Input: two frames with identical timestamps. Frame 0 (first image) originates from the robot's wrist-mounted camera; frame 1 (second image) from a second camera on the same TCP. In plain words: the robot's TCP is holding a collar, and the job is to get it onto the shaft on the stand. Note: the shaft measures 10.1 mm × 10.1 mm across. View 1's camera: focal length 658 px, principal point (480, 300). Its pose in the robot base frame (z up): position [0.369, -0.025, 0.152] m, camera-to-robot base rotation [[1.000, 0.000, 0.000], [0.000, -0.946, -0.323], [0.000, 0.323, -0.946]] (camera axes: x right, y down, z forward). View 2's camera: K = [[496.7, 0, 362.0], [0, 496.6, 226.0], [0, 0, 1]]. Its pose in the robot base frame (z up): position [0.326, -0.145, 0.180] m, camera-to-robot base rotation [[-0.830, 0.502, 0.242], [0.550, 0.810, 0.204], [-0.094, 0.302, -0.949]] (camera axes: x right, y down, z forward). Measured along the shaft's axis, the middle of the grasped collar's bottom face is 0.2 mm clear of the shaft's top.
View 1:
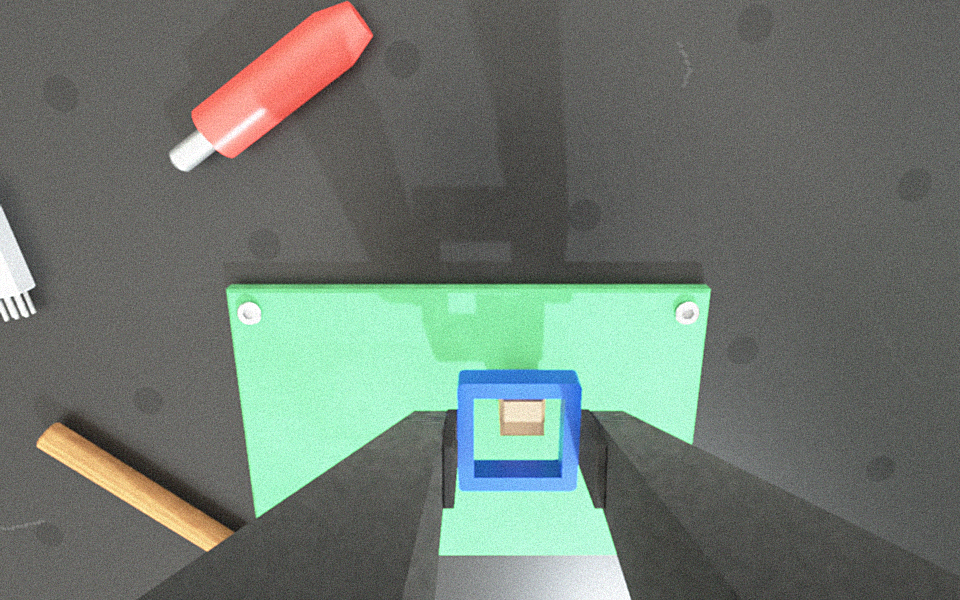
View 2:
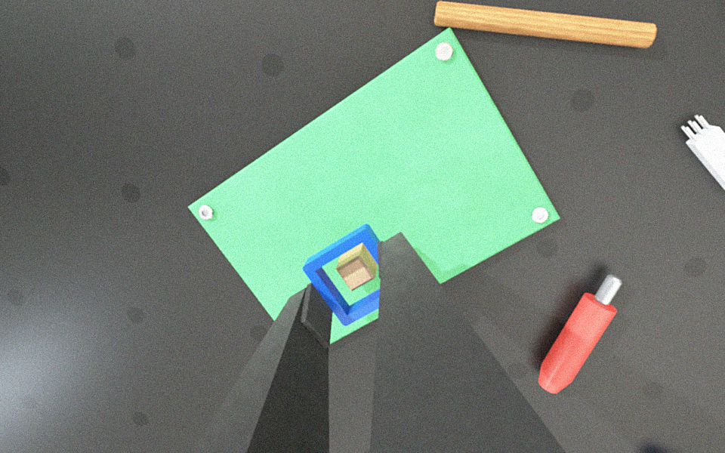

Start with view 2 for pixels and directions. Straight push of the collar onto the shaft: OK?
Yes. It's lined up and straight, so slide it straight on.
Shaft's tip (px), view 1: (522, 418)
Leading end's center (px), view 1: (516, 422)
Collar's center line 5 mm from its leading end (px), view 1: (518, 433)
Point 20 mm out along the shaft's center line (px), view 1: (529, 468)
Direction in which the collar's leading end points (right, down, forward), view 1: [0.00, -0.32, 0.95]
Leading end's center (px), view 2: (356, 271)
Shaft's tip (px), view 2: (355, 274)
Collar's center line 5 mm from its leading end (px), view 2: (355, 276)
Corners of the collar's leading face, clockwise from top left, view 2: (305, 259), (367, 221), (408, 282), (346, 317)
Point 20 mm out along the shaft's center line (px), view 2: (348, 300)
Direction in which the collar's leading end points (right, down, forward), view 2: [0.10, -0.31, 0.95]
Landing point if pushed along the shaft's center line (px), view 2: (357, 270)
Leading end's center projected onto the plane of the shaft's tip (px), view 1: (516, 421)

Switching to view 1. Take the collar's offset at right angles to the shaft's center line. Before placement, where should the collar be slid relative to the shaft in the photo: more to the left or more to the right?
It should be slid more to the right.

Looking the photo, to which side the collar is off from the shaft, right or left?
Left
